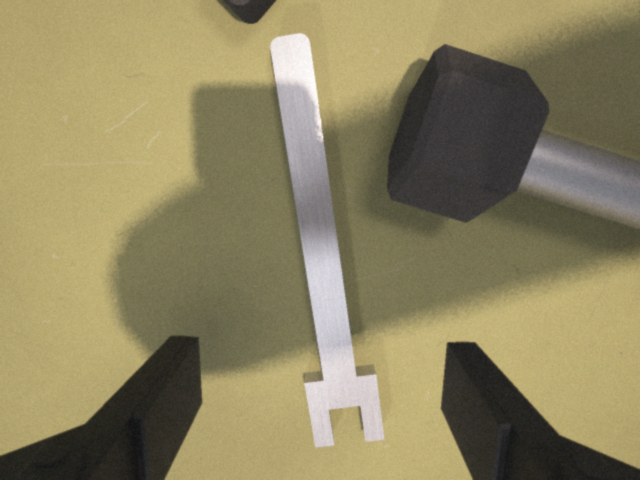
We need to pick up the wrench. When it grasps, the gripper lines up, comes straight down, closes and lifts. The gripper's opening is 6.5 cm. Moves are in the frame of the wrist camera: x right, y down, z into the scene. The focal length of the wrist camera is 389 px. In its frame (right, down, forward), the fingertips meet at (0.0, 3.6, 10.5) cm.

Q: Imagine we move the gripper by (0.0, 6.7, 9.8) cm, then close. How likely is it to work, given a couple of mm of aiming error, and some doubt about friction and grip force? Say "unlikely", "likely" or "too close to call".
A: too close to call

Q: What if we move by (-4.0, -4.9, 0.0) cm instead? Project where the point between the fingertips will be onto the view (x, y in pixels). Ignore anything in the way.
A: (171, 191)

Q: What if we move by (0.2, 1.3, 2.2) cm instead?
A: (328, 390)

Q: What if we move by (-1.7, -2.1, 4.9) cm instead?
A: (279, 276)

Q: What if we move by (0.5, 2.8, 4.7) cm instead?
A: (335, 403)

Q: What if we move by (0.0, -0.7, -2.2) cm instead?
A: (322, 377)

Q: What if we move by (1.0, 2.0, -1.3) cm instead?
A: (363, 474)

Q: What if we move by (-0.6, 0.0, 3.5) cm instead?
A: (305, 339)
